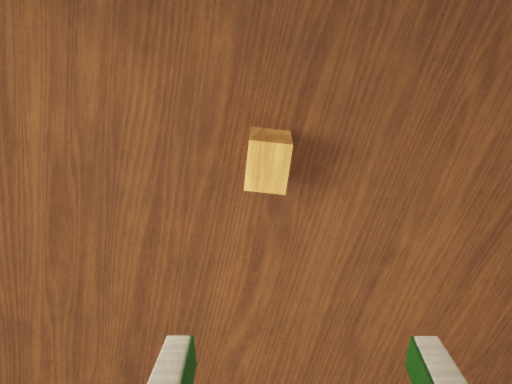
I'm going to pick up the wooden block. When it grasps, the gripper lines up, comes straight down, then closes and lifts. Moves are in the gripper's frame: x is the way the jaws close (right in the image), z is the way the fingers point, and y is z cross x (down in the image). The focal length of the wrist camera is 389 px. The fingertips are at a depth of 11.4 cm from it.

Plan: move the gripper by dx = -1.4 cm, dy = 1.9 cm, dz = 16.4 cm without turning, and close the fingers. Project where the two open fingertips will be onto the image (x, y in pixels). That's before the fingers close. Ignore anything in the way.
[215, 183] and [304, 182]

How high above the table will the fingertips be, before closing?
0.6 cm

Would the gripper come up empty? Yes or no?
Yes
